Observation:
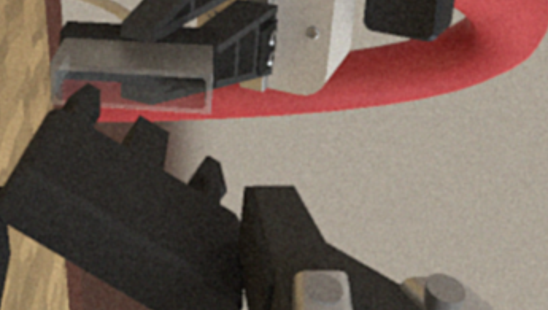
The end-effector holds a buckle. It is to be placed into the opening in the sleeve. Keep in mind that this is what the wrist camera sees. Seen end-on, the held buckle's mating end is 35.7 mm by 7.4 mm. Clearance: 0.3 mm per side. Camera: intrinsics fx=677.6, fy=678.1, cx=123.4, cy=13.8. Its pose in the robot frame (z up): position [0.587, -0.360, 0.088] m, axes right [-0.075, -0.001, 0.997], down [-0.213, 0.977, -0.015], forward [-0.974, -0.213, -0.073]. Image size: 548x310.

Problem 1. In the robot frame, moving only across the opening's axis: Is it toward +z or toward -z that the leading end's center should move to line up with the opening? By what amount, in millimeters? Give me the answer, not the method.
5.9 mm -z
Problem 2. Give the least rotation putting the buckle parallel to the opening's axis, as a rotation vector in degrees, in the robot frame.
[0, -1, 2]
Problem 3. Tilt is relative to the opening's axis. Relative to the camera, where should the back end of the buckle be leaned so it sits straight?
Away from the camera
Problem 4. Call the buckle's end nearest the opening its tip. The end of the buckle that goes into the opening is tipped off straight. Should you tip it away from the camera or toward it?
toward
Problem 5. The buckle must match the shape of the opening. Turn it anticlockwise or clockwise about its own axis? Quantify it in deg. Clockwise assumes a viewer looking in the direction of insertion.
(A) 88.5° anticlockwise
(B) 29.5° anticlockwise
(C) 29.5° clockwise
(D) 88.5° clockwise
B
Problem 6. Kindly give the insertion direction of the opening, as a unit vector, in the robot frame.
[-0.87, -0.50, 0.06]
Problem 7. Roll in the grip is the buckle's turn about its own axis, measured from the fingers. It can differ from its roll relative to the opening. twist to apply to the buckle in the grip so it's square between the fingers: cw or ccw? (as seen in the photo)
ccw
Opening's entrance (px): [129, 89]
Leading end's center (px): [145, 136]
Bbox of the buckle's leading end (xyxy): [69, 81, 222, 189]
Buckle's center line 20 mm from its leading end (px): [133, 186]
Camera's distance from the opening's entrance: 16.2 cm
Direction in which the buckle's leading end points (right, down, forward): [0.13, -0.27, 0.95]
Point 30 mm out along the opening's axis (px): [111, 151]
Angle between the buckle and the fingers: 14.2°
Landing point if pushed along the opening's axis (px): [154, 91]
